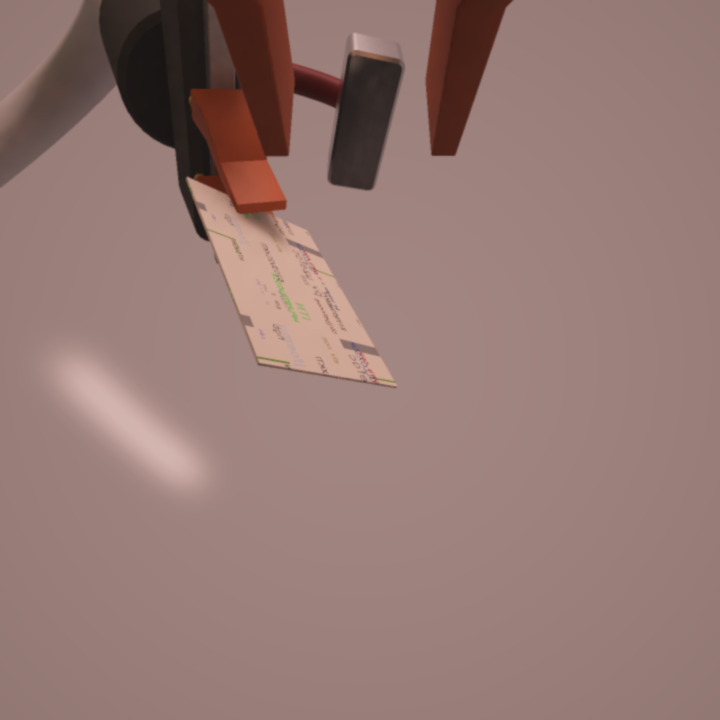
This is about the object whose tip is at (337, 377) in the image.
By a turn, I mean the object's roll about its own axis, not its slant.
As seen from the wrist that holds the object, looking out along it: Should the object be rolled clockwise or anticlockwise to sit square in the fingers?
Clockwise
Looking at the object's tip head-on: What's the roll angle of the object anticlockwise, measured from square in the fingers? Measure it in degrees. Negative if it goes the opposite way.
-30
